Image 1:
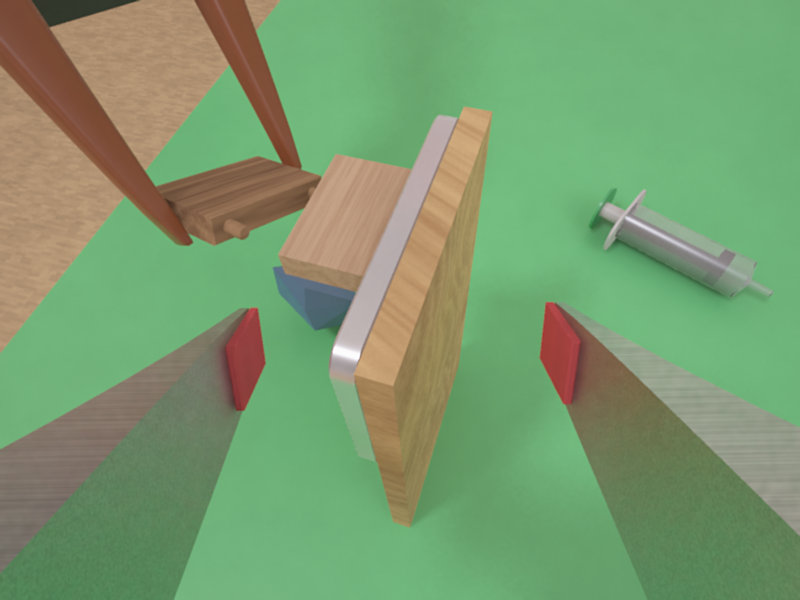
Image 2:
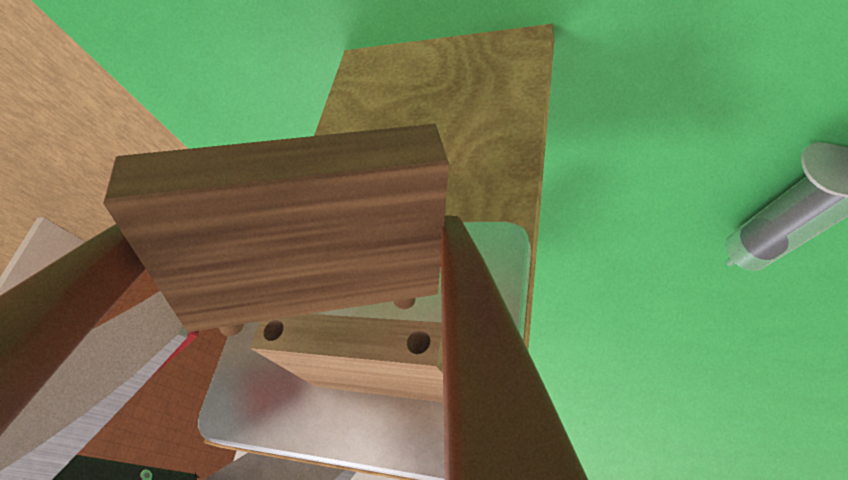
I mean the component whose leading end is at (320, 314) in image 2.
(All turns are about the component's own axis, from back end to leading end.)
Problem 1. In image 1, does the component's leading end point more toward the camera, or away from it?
Toward

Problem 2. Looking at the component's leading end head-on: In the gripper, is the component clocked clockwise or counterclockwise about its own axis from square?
Clockwise
